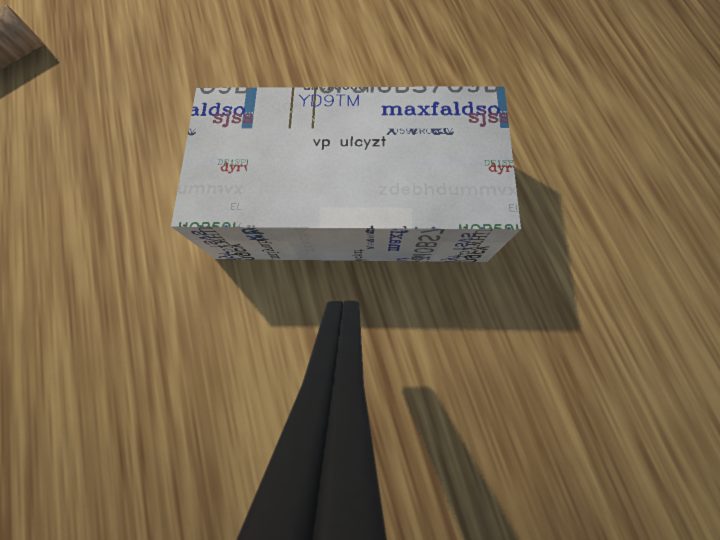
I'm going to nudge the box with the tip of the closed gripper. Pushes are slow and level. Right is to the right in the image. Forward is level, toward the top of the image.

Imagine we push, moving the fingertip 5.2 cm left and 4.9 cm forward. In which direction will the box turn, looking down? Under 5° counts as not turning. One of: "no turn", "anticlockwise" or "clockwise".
clockwise

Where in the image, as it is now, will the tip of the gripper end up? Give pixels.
[223, 190]
